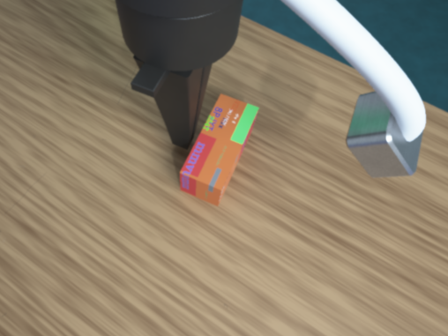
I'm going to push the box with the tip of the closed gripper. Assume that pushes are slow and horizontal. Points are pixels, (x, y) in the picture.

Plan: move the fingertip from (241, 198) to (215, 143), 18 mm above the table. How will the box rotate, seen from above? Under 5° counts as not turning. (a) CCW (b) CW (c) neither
b
